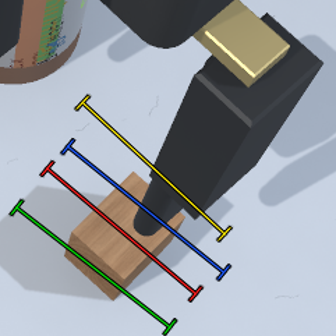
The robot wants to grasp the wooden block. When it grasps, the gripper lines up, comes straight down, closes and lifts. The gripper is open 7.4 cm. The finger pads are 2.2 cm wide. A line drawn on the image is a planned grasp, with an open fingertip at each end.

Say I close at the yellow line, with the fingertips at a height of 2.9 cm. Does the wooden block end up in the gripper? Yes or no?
No
